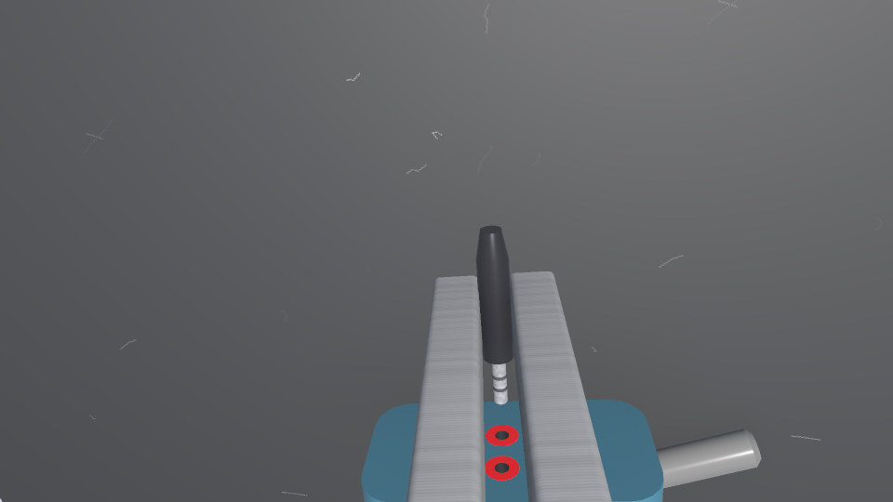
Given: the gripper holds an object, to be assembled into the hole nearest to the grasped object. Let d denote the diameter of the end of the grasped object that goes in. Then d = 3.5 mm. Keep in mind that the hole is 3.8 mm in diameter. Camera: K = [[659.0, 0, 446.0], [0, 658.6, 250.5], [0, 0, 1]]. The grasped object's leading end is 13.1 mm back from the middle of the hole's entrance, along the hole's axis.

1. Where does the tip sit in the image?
(501, 401)
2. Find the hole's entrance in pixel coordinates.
(501, 435)
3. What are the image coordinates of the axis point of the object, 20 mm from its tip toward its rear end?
(497, 335)
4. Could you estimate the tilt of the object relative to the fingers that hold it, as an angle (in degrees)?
90
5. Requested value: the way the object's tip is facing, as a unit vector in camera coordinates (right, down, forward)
[0.08, 0.91, 0.40]
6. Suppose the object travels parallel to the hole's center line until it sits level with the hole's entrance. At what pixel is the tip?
(503, 442)
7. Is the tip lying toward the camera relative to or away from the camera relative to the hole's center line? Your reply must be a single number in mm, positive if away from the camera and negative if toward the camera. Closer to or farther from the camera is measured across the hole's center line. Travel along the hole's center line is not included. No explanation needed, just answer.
-2.9
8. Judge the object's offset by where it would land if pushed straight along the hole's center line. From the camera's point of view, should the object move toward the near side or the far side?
Toward the far side.
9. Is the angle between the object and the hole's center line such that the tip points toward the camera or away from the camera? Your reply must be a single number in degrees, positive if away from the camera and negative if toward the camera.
0
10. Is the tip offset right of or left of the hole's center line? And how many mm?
0.3 mm right
